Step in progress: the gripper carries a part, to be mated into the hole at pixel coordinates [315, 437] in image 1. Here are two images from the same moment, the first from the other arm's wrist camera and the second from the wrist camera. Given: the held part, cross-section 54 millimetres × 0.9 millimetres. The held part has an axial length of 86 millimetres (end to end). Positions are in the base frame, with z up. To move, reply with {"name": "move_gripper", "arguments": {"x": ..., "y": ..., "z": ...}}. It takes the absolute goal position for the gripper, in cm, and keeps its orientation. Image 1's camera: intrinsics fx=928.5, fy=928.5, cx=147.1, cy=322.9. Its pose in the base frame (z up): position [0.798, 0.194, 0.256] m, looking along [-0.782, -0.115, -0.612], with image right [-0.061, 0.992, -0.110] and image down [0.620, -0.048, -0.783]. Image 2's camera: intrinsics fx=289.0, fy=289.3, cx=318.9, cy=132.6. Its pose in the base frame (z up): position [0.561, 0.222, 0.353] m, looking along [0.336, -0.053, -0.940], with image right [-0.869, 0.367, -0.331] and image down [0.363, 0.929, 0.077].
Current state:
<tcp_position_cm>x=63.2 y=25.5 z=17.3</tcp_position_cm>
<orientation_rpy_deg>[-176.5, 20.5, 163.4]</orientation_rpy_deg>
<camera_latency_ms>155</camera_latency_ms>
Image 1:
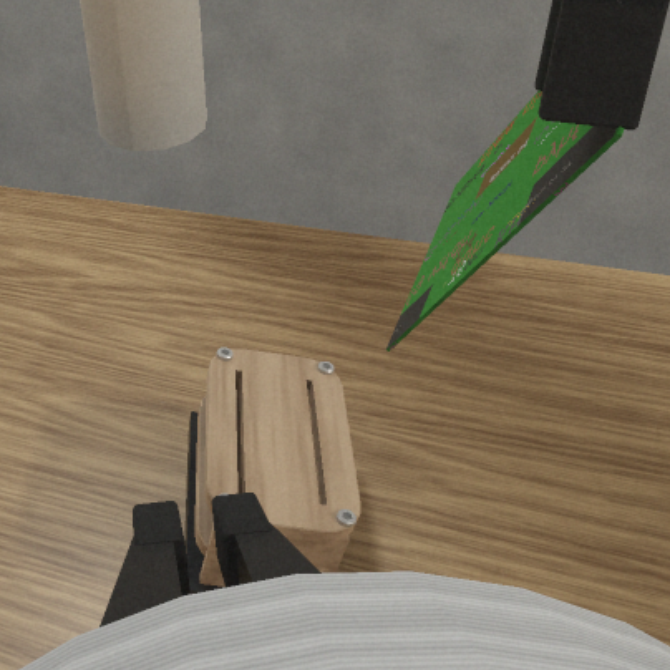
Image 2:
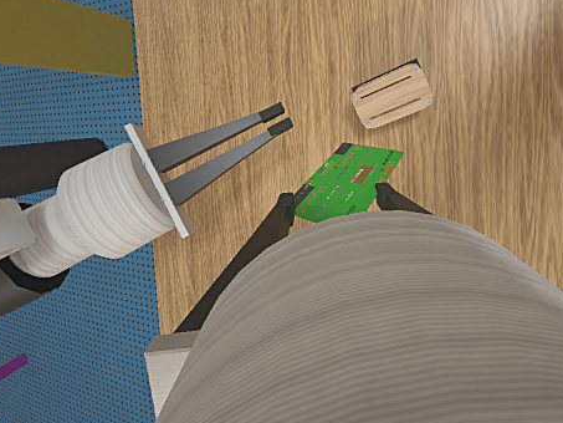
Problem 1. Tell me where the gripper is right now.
x=63.2 y=25.5 z=17.3
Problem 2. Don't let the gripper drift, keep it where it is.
{"name": "move_gripper", "arguments": {"x": 63.2, "y": 25.5, "z": 17.3}}
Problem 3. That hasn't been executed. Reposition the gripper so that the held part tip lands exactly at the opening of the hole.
{"name": "move_gripper", "arguments": {"x": 61.1, "y": 23.1, "z": 9.3}}
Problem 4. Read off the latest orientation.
[-176.5, 20.5, 163.4]
